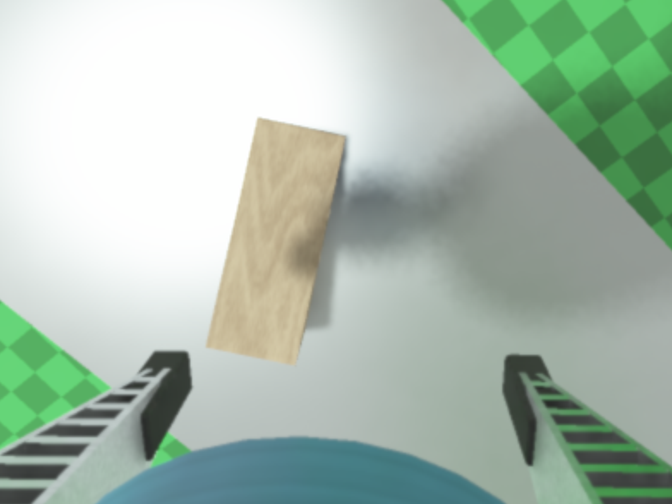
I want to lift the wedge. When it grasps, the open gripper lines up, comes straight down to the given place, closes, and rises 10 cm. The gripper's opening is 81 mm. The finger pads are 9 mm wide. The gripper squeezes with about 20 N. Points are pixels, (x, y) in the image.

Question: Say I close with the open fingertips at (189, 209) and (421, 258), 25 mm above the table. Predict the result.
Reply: The fingers miss it, and close on air.
